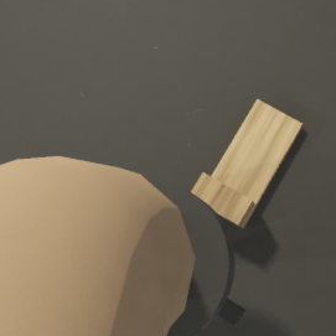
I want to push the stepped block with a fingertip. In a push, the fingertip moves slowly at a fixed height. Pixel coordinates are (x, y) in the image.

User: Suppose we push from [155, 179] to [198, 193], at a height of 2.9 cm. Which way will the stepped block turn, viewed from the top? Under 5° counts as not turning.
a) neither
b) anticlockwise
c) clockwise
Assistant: b

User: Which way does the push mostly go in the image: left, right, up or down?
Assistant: right
